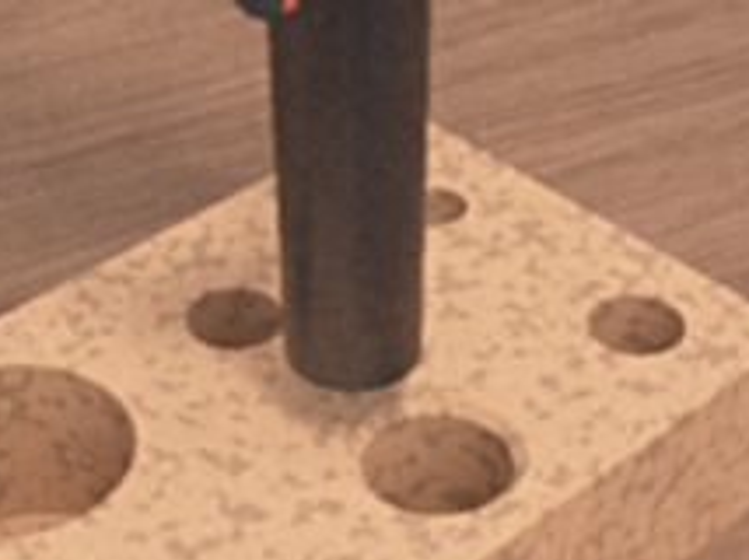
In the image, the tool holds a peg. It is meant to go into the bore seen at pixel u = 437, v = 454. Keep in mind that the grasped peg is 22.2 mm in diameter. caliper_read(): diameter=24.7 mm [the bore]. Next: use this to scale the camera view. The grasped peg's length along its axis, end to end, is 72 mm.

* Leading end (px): (353, 348)
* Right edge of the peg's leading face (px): (423, 349)
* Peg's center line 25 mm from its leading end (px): (351, 206)
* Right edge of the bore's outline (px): (515, 455)
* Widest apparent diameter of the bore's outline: 155 px
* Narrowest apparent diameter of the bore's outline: 102 px
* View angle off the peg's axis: 53.0 deg
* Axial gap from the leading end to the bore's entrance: 10.1 mm
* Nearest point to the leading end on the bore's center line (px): (439, 402)
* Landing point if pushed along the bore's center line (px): (354, 399)

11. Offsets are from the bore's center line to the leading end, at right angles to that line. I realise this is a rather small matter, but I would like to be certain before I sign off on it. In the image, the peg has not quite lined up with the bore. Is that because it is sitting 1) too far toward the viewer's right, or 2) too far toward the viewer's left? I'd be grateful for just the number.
2

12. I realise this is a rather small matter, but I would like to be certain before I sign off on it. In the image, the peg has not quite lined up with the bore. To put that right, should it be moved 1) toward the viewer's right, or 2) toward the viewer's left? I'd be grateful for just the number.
1

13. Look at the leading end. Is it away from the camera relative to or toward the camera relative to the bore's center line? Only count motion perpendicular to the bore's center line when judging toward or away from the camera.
Away

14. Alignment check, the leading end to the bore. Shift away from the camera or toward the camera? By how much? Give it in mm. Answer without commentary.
13.2 mm toward
